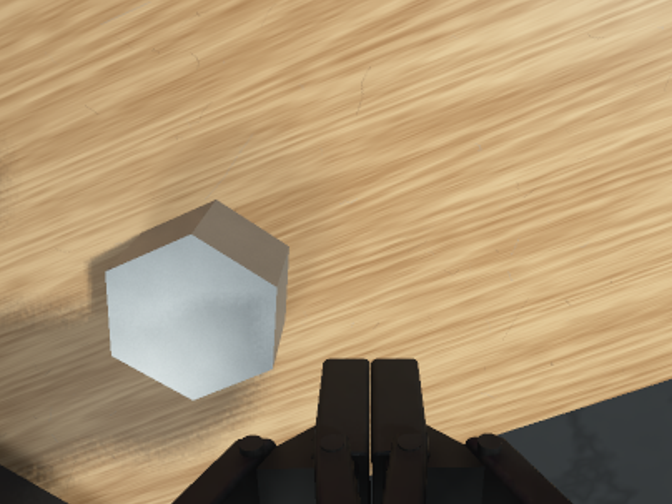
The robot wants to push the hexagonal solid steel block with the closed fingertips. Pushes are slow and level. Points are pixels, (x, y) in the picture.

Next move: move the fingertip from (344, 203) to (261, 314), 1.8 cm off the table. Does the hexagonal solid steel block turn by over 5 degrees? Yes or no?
Yes
